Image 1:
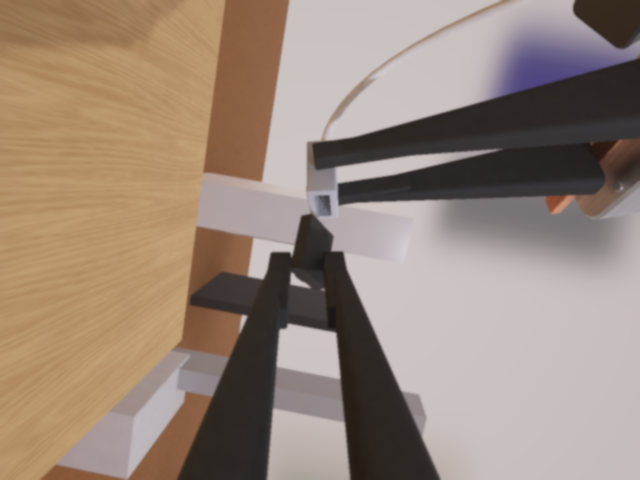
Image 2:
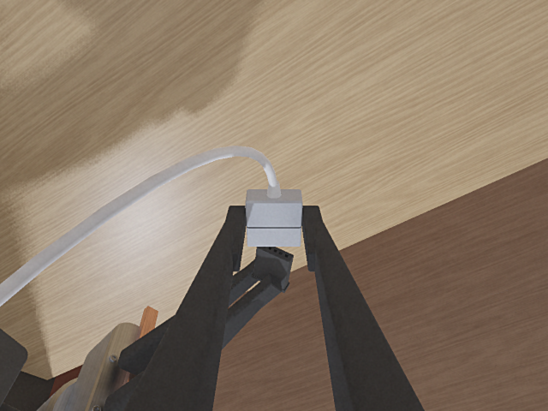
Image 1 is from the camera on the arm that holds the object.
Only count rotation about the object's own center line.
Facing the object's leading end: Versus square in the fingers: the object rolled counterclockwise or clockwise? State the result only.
Clockwise
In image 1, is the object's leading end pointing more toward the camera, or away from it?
Away
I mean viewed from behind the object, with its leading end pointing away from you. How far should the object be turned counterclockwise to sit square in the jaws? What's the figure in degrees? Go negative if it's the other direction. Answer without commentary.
-31
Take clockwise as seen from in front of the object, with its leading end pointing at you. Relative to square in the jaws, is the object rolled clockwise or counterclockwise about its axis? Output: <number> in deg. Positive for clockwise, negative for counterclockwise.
31
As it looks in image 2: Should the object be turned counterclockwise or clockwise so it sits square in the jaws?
Counterclockwise
